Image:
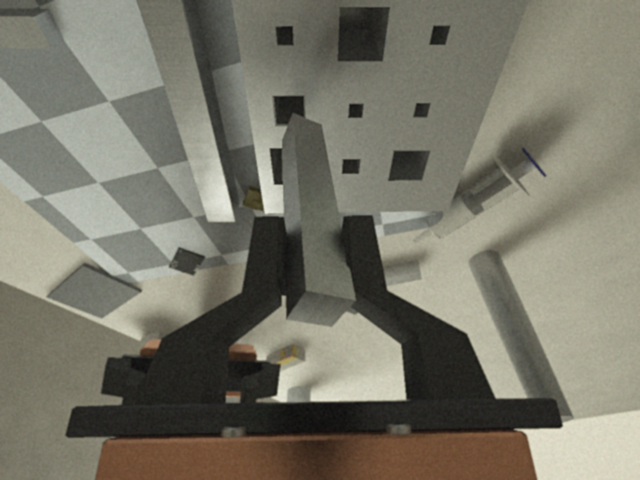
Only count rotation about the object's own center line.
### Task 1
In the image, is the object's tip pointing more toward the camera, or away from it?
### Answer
Away
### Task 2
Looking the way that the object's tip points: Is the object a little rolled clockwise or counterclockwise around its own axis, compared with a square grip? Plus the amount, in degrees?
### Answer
Clockwise, 25°
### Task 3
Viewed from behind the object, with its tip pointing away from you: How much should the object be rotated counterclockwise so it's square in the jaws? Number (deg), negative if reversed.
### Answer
25
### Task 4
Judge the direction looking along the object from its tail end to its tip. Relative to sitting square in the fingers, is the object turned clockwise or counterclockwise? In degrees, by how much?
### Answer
Clockwise, 25°
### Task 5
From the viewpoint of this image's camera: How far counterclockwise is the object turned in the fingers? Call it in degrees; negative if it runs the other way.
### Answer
-25
